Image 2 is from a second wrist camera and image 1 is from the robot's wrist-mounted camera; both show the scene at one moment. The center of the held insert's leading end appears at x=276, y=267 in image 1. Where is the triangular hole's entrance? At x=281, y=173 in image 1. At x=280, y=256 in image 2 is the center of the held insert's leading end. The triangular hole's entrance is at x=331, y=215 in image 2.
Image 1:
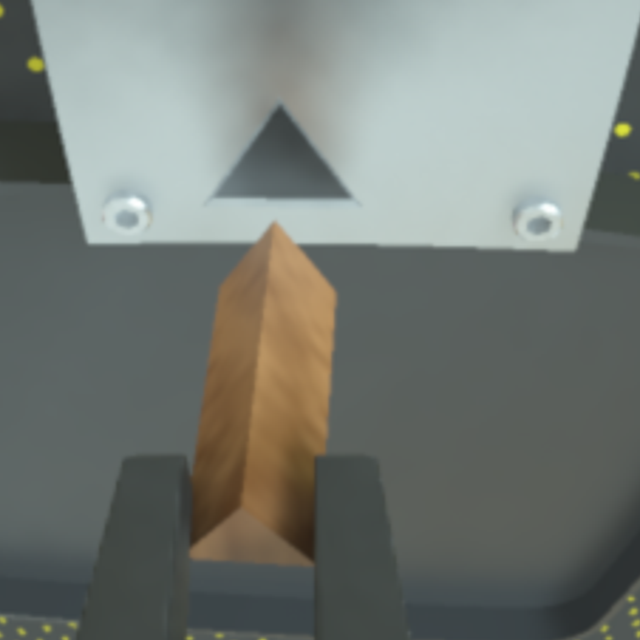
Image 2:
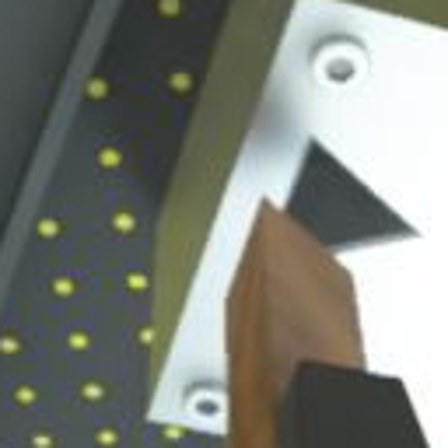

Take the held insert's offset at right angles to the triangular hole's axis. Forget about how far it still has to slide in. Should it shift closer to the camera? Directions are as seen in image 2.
No
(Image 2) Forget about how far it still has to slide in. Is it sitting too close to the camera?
Yes
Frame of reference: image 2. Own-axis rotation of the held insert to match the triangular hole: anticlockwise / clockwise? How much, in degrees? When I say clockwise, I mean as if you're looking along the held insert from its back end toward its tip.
0 deg
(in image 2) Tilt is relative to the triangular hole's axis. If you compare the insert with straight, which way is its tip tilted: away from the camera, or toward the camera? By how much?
Away from the camera, 3 degrees
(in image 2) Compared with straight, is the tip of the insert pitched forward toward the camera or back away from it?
The tip is pitched back away from the camera.
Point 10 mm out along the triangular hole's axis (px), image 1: x=277, y=241
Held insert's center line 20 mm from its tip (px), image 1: x=258, y=432
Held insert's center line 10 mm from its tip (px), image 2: x=285, y=328
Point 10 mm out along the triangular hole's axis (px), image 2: x=340, y=284
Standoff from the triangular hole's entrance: 8 mm
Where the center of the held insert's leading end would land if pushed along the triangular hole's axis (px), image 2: x=277, y=200
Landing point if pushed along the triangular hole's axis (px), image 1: x=279, y=211
